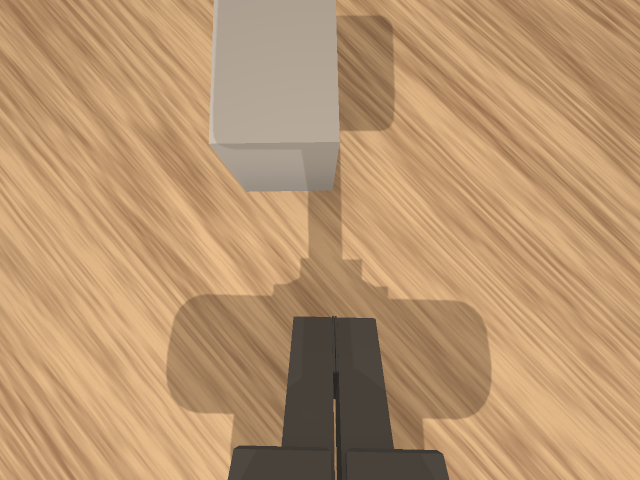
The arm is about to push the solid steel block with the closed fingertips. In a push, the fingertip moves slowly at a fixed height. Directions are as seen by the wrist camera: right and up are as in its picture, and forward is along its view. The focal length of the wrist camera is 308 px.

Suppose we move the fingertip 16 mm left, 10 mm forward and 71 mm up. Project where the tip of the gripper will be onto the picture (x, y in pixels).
(291, 143)

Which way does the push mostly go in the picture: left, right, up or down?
up

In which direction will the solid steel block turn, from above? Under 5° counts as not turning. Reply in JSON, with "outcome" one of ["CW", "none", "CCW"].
{"outcome": "none"}
